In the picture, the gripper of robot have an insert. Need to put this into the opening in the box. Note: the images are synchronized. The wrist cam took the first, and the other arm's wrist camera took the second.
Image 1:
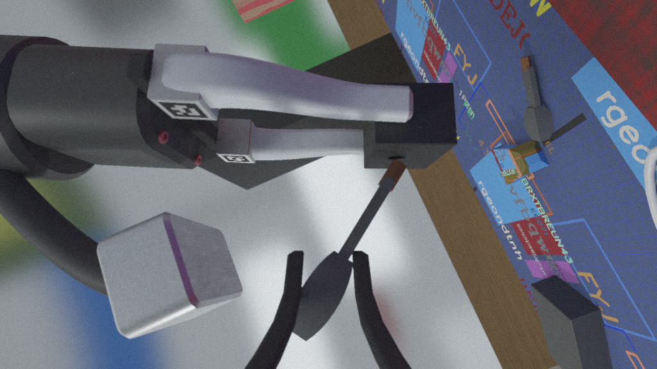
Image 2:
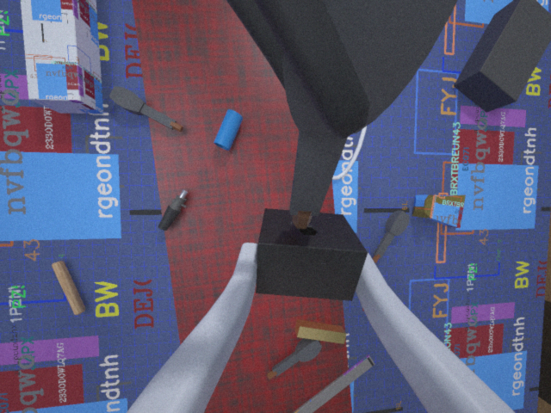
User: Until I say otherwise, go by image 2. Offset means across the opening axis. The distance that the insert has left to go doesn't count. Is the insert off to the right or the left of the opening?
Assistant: It's off to the left.
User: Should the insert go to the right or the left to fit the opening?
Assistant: It should go to the right.
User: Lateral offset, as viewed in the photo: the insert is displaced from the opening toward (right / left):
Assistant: Left
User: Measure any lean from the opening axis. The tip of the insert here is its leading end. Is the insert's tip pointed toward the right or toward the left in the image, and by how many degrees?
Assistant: Toward the left, 3°
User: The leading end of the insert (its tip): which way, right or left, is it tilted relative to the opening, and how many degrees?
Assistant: Left, 3°
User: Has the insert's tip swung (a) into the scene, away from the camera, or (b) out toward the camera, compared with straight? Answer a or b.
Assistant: a
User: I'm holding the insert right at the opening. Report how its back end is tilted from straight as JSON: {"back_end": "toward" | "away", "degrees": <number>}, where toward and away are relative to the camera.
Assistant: {"back_end": "toward", "degrees": 32}
